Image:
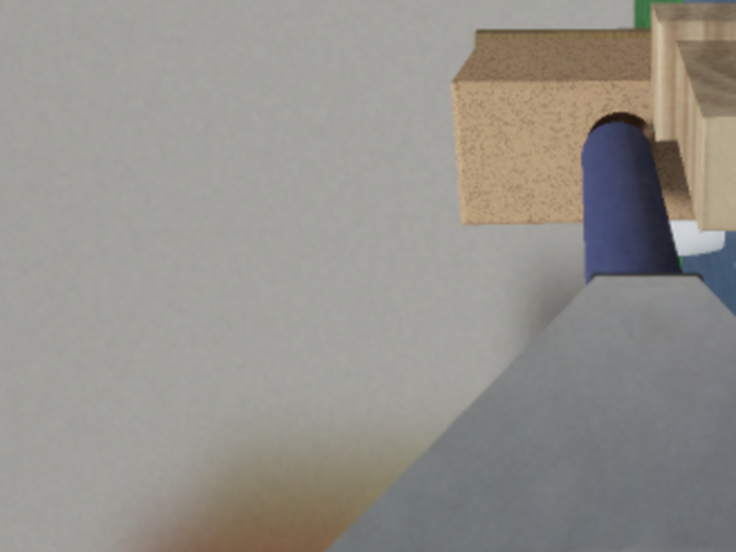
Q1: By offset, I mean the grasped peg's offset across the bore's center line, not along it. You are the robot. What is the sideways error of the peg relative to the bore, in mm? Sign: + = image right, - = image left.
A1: -1 mm
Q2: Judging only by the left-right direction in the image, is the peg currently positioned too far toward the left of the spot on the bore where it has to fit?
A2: Yes
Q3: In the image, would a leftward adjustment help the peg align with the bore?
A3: No
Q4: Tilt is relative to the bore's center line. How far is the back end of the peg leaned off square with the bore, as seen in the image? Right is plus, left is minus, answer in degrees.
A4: 3°
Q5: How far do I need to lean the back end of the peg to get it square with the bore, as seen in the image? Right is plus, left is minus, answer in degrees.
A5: -3°
